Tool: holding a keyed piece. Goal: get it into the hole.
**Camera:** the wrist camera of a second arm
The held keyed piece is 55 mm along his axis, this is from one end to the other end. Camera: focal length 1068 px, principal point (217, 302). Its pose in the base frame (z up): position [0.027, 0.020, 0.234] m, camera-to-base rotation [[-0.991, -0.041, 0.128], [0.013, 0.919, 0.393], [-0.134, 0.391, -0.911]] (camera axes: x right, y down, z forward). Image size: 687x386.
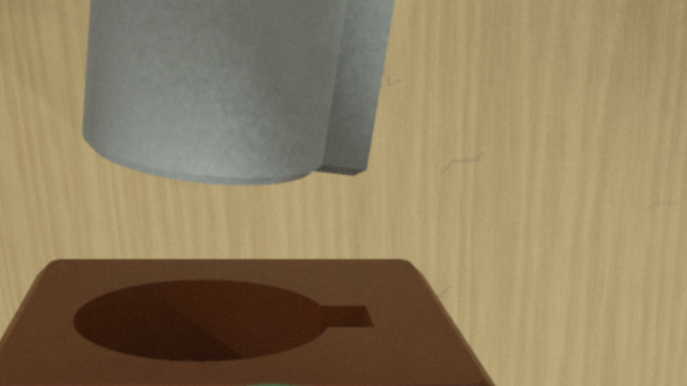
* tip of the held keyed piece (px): (203, 153)
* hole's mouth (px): (201, 315)
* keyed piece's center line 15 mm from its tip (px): (217, 24)
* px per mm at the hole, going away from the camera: 2.8
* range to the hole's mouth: 12.1 cm
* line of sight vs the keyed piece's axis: 76°
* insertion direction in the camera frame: [0.00, 0.95, 0.31]
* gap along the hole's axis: 16.7 mm
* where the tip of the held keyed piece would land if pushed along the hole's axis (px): (203, 288)

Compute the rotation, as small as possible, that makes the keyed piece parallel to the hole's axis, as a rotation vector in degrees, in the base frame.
[3, -1, 7]

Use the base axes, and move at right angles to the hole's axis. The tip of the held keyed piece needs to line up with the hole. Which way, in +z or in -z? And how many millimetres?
+z, 10.7 mm

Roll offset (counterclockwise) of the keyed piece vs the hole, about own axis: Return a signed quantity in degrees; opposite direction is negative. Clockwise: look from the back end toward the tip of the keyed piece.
-2

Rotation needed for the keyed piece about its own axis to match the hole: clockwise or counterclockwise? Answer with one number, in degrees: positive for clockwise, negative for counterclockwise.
-2

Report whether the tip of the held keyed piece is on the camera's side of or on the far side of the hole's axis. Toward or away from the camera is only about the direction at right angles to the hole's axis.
far side

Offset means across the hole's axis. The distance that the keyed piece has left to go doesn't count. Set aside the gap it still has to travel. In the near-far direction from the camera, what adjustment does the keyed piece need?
Move it nearer the camera.

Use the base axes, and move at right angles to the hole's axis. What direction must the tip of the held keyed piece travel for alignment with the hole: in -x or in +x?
-x

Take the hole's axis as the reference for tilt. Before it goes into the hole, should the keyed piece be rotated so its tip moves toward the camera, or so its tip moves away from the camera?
It should be rotated so its tip moves toward the camera.

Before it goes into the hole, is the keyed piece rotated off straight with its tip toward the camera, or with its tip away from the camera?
It's rotated with its tip away from the camera.

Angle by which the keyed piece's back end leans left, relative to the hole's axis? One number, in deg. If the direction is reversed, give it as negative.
-6
